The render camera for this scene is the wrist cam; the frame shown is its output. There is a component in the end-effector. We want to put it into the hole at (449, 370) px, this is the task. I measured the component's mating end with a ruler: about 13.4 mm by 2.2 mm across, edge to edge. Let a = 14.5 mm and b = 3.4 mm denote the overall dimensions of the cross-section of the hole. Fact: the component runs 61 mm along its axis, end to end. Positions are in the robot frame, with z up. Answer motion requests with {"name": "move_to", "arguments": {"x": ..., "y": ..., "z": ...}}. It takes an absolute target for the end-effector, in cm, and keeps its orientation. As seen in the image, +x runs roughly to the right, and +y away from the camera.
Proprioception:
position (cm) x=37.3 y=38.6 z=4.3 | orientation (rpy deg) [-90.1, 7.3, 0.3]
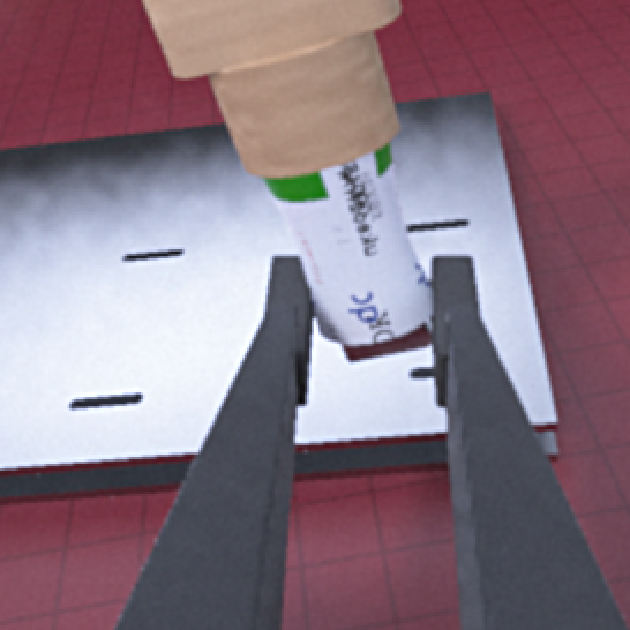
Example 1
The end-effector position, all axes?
x=37.3 y=38.6 z=4.3
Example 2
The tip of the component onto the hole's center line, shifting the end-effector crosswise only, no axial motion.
{"name": "move_to", "arguments": {"x": 38.1, "y": 40.9, "z": 4.3}}
